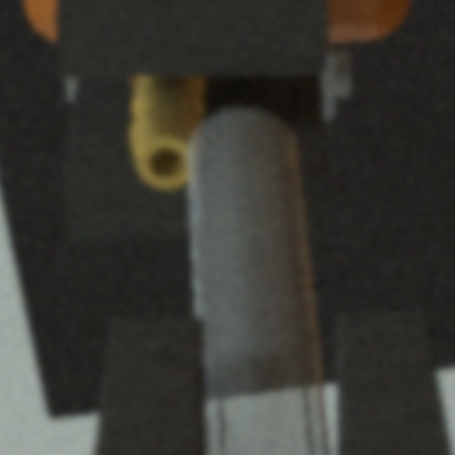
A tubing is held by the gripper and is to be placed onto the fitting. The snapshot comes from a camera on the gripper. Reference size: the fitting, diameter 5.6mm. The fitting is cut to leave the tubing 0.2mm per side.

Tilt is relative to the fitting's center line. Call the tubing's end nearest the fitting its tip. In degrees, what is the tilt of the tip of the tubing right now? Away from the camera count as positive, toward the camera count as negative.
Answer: -3.4°
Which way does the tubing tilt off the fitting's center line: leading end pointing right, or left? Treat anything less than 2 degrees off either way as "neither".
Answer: Left
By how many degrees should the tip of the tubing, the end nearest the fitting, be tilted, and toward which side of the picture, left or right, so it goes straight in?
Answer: 2.6° to the right
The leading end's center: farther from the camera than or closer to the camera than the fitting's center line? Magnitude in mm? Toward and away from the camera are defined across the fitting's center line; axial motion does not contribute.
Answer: Closer, 1.3 mm
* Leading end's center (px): (241, 152)
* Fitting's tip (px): (166, 163)
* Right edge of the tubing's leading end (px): (296, 152)
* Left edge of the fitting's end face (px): (137, 162)
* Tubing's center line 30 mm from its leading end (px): (262, 396)
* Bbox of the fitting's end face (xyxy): [137, 138, 194, 188]
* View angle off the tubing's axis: 33.3 degrees
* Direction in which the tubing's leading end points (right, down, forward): [-0.07, -0.61, 0.79]
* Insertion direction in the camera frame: [-0.03, -0.56, 0.83]
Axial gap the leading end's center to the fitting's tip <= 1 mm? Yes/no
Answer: Yes
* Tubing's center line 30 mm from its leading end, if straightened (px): (243, 375)
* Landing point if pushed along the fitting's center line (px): (241, 150)
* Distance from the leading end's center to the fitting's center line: 5.9 mm
